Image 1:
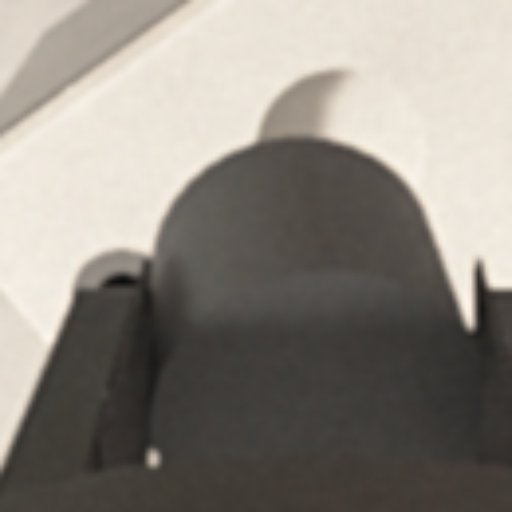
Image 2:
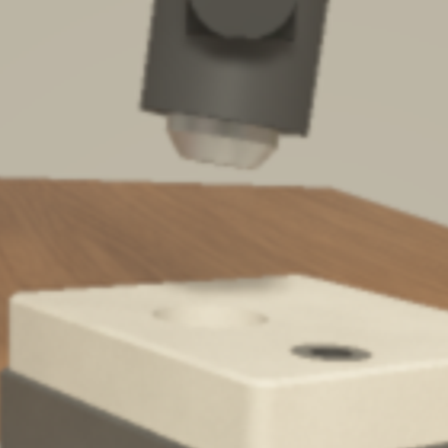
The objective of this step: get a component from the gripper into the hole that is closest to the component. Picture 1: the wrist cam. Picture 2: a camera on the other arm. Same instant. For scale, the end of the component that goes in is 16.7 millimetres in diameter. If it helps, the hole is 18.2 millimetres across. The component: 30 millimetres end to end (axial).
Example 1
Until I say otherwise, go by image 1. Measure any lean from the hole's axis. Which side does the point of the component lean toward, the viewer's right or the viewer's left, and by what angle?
The viewer's left, 6°
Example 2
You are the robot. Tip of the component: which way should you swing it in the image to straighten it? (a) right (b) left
a
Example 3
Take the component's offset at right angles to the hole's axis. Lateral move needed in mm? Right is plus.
5.2 mm
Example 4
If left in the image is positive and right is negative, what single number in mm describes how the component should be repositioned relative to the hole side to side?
-5.2 mm
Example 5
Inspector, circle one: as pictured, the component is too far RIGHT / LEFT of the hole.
Left
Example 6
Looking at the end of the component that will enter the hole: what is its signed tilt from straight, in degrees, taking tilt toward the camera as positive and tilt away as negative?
6°
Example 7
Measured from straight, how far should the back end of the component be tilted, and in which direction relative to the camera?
6°, toward the camera
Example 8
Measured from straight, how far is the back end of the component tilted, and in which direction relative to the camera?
6°, away from the camera
